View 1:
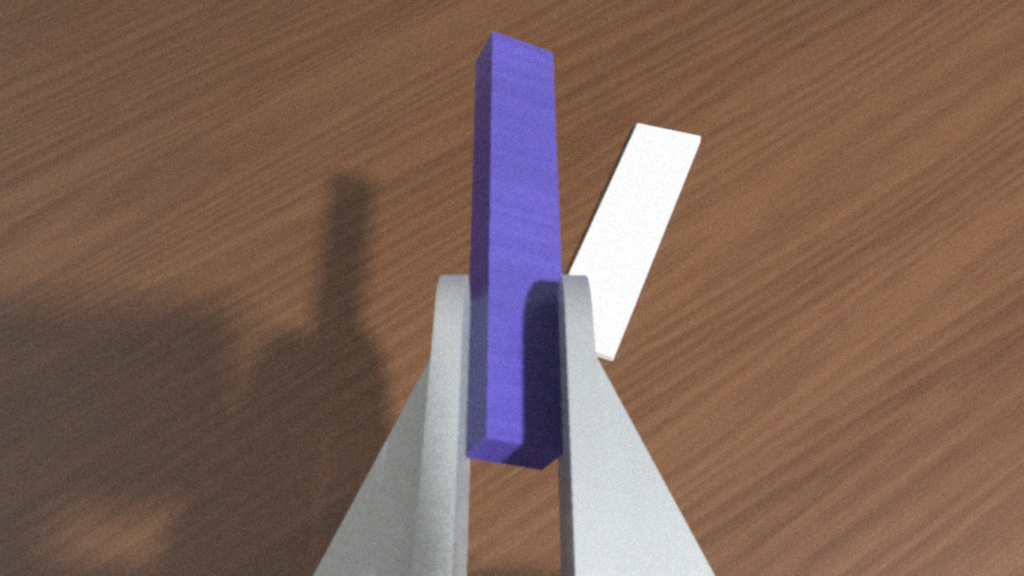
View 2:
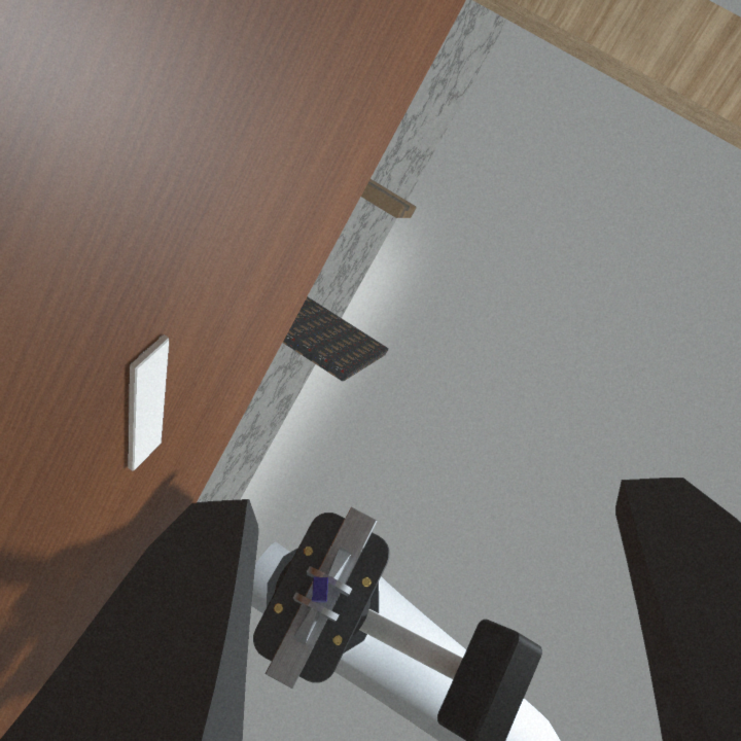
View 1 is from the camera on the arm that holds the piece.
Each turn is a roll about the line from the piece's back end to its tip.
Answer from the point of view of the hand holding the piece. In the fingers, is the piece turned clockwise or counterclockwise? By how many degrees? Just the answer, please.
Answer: clockwise, 25°
